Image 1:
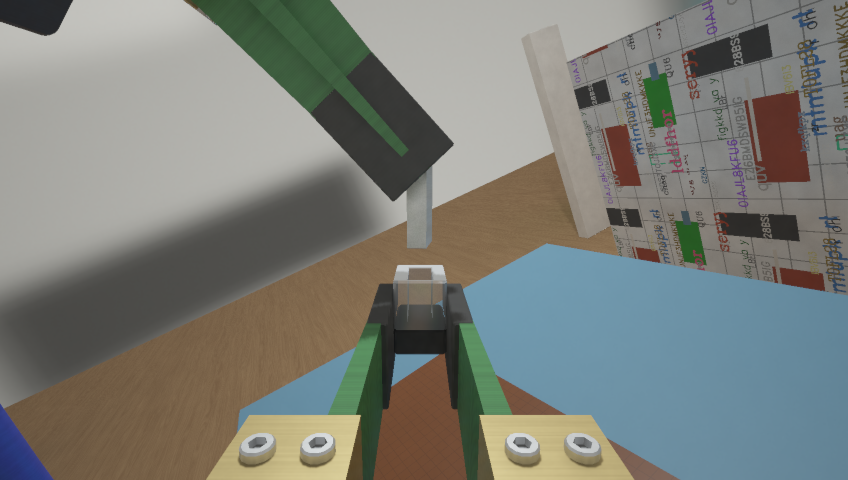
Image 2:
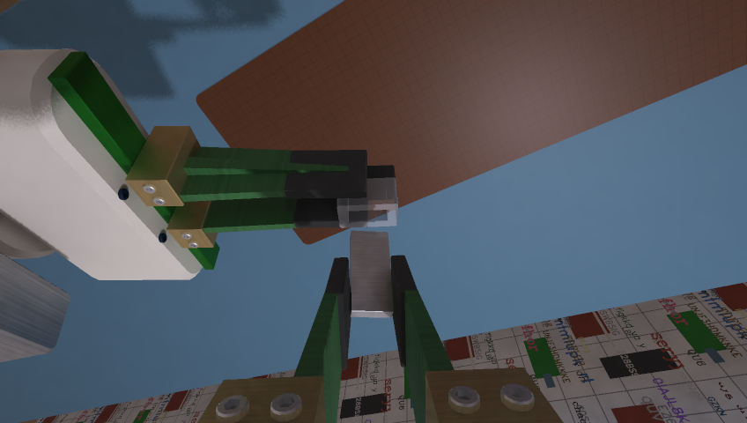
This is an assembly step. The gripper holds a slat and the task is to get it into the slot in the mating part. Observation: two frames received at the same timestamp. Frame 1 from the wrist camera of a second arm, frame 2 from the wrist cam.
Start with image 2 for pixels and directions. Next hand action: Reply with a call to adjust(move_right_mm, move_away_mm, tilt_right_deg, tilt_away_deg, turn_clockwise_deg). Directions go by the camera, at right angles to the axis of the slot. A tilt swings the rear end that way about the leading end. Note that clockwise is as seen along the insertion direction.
adjust(0.0, 0.0, 0, 0, -8)
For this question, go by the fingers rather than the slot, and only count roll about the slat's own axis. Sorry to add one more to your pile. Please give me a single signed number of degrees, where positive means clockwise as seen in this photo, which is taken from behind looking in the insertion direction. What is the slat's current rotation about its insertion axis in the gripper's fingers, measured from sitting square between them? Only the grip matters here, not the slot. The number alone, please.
8
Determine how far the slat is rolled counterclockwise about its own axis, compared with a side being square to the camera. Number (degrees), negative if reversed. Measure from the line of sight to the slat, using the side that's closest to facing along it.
-8
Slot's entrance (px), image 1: (420, 273)
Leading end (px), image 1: (420, 244)
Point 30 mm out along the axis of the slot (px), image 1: (420, 185)
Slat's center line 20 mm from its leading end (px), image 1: (420, 185)
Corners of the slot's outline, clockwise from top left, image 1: (409, 267), (431, 267), (432, 279), (407, 279)
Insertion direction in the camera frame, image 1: [0.00, 0.99, 0.16]
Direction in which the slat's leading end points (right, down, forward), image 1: [0.00, 0.99, 0.16]
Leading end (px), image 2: (368, 235)
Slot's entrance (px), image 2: (368, 216)
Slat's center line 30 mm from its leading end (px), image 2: (371, 299)
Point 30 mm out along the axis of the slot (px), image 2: (370, 276)
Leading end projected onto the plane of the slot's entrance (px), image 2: (368, 216)
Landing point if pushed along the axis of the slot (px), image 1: (420, 273)
